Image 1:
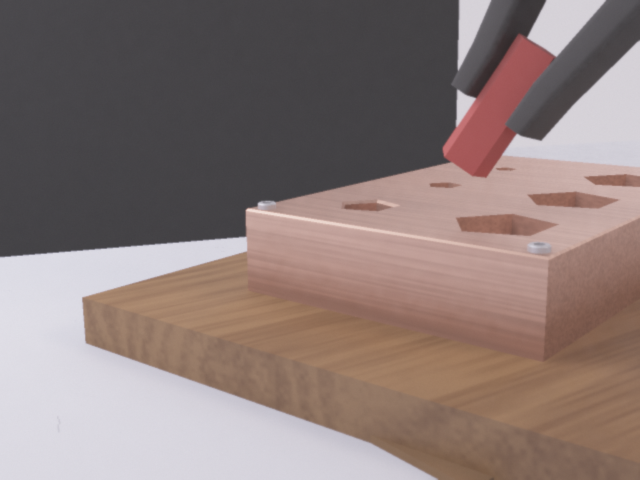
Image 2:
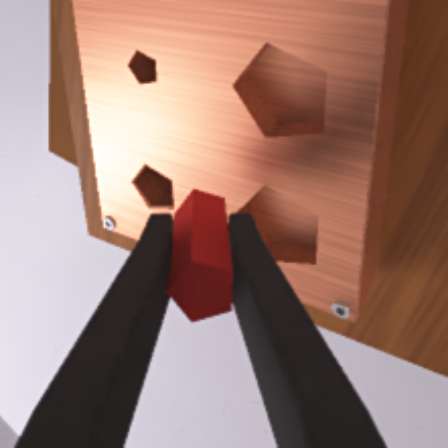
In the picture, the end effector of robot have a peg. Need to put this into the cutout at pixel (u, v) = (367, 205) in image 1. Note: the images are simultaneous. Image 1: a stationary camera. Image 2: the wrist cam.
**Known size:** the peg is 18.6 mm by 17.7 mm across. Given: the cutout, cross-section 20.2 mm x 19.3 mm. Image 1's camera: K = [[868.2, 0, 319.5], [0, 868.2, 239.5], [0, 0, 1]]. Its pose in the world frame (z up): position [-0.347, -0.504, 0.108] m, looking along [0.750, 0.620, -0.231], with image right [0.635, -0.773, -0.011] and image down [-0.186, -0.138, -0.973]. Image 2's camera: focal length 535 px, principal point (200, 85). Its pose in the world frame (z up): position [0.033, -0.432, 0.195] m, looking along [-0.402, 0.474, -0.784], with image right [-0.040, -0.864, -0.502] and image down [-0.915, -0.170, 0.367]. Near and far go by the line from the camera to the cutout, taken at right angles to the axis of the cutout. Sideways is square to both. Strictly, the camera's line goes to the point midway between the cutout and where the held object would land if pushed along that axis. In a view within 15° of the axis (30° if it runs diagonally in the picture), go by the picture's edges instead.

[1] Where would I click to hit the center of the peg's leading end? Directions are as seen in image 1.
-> (462, 163)
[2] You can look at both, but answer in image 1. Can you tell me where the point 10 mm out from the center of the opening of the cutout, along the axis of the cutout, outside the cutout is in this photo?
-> (367, 178)
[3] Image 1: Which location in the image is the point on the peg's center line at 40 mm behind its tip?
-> (529, 65)
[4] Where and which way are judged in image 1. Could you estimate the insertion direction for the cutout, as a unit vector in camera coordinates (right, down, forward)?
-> [0.01, 0.97, 0.23]
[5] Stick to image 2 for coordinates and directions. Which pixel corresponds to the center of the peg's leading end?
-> (202, 213)
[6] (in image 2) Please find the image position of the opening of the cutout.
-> (154, 188)
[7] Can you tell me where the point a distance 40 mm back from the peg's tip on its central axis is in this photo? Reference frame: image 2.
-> (202, 278)
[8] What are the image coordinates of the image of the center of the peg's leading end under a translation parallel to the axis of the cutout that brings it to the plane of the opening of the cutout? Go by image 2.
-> (224, 188)
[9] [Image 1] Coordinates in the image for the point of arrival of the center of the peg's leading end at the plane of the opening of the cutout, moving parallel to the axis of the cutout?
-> (461, 211)
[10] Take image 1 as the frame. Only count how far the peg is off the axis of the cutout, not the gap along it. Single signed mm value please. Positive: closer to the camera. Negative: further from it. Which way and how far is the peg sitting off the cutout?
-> 9
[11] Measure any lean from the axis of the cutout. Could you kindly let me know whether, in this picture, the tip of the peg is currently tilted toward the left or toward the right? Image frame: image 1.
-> The tip is tilted toward the left.
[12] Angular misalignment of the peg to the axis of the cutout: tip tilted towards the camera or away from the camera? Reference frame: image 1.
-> away
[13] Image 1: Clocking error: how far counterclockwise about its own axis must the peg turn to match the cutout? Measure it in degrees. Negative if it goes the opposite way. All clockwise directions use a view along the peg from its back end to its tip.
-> -1
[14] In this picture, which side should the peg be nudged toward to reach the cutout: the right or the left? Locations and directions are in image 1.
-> It should be nudged toward the left.
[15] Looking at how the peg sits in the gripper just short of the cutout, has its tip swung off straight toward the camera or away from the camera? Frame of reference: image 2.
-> Its tip has swung 29° away from the camera.
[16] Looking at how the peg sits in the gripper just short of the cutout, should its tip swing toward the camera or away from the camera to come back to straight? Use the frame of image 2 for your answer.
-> Its tip should swing 29° toward the camera.
